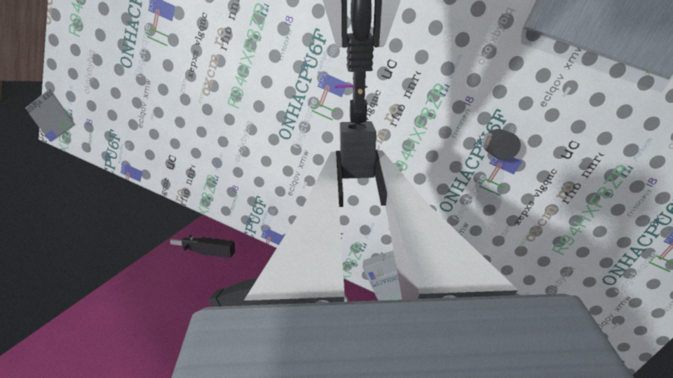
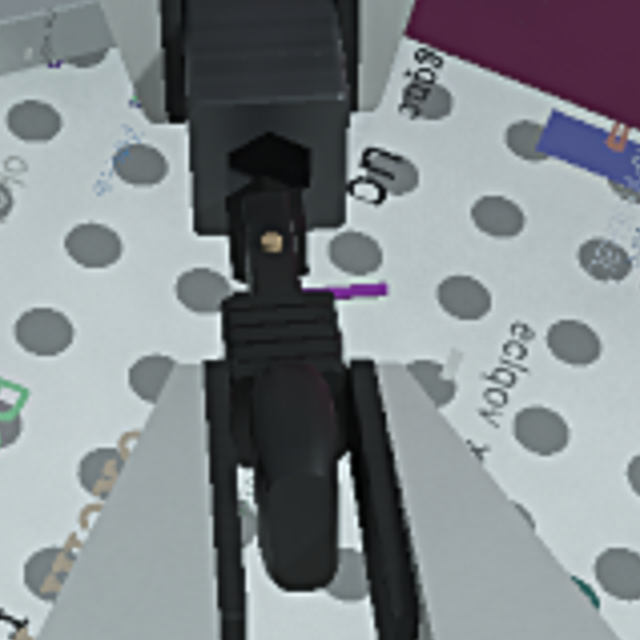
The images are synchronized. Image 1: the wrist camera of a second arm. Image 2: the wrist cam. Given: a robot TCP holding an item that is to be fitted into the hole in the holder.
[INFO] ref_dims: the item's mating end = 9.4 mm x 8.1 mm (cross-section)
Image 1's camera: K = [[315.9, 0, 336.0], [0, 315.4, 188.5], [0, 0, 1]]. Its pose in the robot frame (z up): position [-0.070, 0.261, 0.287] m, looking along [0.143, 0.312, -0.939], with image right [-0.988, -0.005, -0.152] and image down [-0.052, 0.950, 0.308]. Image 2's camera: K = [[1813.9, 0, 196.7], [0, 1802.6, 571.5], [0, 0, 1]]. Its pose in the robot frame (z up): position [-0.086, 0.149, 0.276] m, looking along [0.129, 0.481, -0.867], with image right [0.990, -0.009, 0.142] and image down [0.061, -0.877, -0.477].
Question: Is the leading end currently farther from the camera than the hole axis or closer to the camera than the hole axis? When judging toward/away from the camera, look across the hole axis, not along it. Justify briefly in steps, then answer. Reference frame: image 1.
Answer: Image 1: leading end at [358, 119], hole at [357, 126]
Image 2: leading end at [264, 211], hole at [269, 170]
Let g be the gap along the axis, d the offset away from image 1's camera, and s the offset to the right in image 1
s ≈ 0.4 mm
In image 1 it looks 3.2 mm out along the axis: 0.96 g + 0.29 d = 3.2
In image 2 it looks 4.3 mm out along the axis: 0.63 g + 0.77 d - 0.12 s = 4.3
Solving: g = 2.2 mm, d = 3.9 mm
Final answer: Farther

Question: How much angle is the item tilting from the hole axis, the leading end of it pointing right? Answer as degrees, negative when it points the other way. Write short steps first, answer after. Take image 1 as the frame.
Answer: Leading end at [358, 119]
50 mm back along its center line: [360, 5]
If it were straight, that would be at [359, 4]
The difference has a component of 1.6 px right
At about 2.44 px/mm, that's 1.6 / 2.44 = 0.7 mm
Its rear end leans asin(0.7 / 50) = 1° that way, so its leading end points left
Final answer: -1

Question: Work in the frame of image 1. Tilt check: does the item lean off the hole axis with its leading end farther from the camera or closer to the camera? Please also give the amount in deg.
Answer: 11° farther
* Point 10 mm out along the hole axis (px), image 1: [357, 106]
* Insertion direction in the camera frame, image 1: [0.02, 0.88, 0.47]
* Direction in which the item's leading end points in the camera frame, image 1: [0.02, 0.78, 0.63]
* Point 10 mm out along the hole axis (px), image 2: [275, 231]
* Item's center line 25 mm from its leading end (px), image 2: [279, 338]
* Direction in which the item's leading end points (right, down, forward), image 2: [-0.03, -0.65, 0.76]
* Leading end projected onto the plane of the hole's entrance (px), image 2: [263, 199]
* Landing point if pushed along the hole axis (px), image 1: [358, 124]

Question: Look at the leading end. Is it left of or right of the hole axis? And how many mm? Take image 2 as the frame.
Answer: 1.0 mm left

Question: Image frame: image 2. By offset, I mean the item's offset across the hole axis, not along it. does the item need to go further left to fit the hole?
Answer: no
